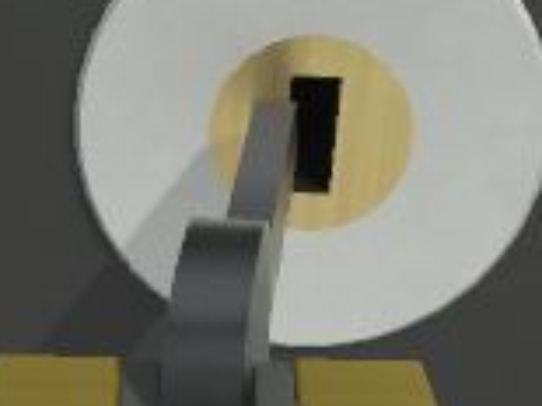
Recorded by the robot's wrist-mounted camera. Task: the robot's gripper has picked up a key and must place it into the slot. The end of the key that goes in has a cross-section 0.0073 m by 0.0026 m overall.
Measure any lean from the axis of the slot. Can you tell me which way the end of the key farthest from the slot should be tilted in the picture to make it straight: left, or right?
Right
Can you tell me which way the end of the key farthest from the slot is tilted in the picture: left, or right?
Left
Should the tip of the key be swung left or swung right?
It should be swung left.
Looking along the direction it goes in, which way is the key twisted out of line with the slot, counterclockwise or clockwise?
It's twisted 3° counterclockwise out of line.
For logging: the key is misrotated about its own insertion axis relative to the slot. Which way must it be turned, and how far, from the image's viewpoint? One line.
clockwise 3 degrees
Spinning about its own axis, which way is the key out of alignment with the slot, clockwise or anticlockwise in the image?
It's out anticlockwise.
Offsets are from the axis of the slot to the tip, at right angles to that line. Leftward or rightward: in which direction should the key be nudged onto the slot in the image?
Rightward
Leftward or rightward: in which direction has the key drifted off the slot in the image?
Leftward
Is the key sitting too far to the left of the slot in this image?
Yes
